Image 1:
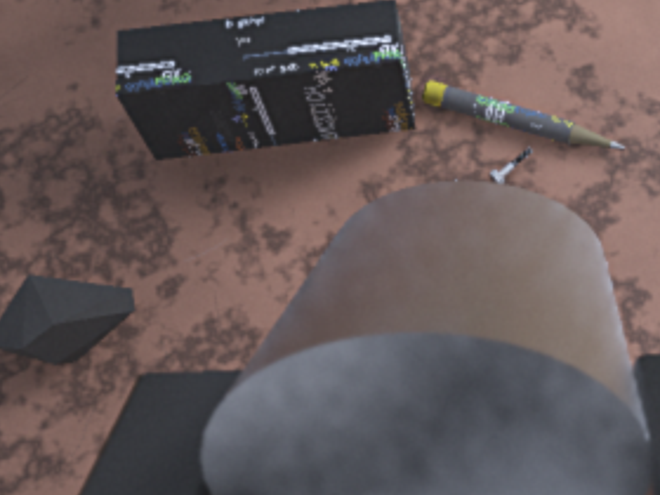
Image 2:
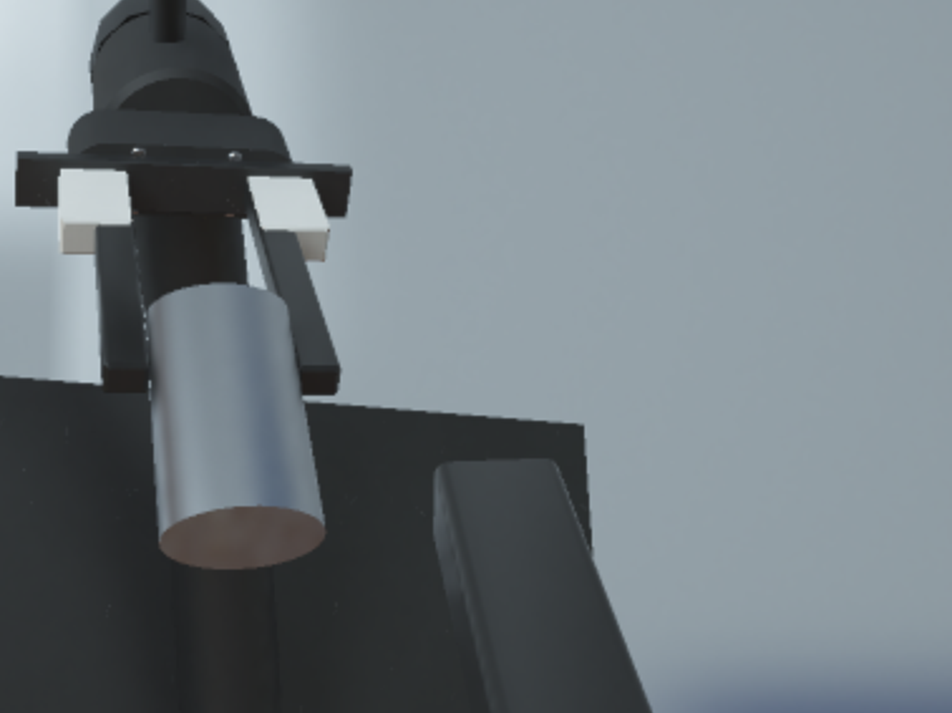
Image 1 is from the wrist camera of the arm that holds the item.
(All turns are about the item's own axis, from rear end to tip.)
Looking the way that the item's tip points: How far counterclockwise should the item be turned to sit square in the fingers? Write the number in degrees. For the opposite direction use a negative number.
4.2
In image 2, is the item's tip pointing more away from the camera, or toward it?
toward
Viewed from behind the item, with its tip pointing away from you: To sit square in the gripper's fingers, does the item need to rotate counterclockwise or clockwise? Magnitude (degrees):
4.2° counterclockwise
